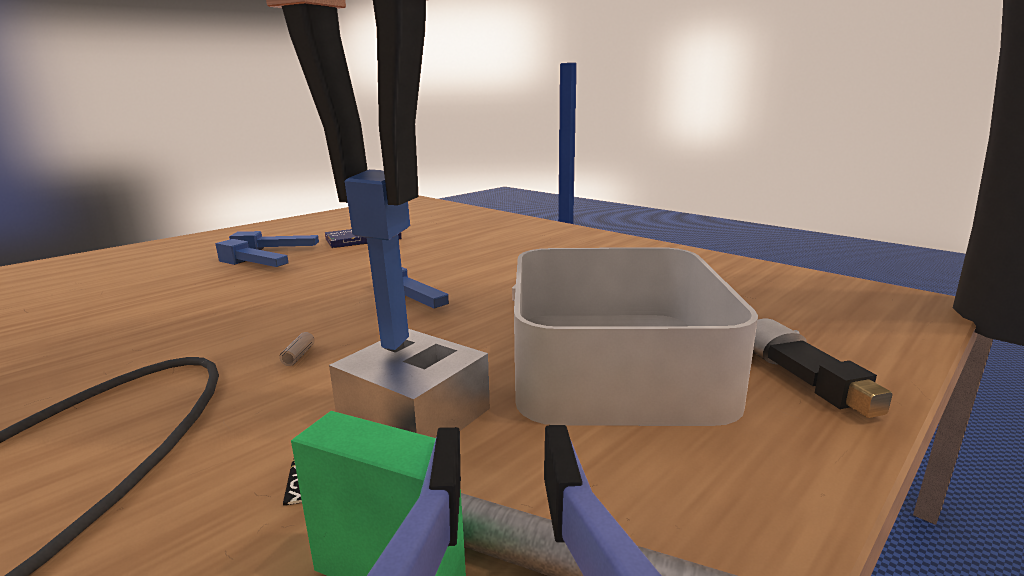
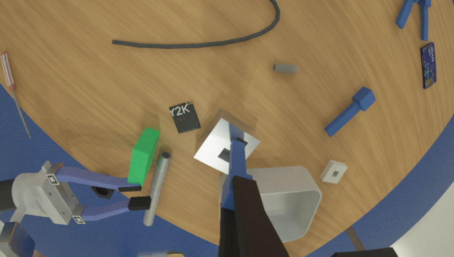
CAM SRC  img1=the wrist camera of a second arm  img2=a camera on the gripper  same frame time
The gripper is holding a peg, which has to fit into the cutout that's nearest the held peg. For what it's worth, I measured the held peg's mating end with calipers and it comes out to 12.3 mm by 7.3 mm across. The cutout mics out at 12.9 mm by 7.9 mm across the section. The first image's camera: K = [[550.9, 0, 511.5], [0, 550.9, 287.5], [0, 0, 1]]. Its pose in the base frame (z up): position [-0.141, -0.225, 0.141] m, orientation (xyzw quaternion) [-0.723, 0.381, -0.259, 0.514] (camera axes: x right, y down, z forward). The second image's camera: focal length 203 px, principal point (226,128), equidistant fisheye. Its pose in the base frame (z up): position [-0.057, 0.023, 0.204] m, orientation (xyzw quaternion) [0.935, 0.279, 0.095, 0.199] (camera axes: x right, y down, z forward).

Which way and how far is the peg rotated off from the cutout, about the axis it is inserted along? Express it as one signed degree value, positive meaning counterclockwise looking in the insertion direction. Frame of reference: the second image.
+15°
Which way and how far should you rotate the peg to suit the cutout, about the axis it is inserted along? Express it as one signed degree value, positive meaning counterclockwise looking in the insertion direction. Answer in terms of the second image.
-15°
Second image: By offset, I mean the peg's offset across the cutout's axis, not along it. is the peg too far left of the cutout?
yes
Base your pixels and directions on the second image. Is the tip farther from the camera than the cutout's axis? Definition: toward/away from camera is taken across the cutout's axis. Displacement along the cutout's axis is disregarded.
No
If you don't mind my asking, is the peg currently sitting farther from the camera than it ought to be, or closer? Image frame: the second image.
closer
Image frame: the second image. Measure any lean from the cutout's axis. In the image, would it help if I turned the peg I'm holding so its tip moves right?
No
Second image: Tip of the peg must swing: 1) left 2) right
1
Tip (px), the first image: (395,343)
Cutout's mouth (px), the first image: (399,345)
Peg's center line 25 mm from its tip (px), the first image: (389,294)
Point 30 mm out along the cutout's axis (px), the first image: (393,285)
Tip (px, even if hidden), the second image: (237,143)
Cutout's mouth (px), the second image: (240,142)
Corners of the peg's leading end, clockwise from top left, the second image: (233,139), (243,143), (241,148), (230,144)
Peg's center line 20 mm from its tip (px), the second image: (237,155)
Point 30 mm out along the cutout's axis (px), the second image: (245,159)
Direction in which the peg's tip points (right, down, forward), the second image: [0.04, -0.43, 0.90]
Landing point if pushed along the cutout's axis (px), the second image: (236,142)
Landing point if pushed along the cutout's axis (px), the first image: (396,349)
